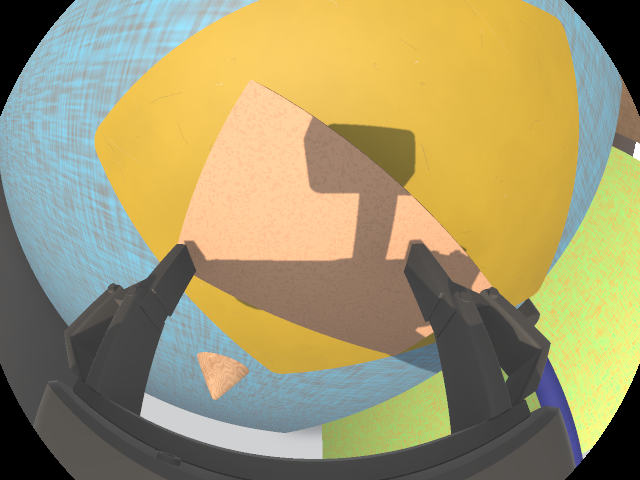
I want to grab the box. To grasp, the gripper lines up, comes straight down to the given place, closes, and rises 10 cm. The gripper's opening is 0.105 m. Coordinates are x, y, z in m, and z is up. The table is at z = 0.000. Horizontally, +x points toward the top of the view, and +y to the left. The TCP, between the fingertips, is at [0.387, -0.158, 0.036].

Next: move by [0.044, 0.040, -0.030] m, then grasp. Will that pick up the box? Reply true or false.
false
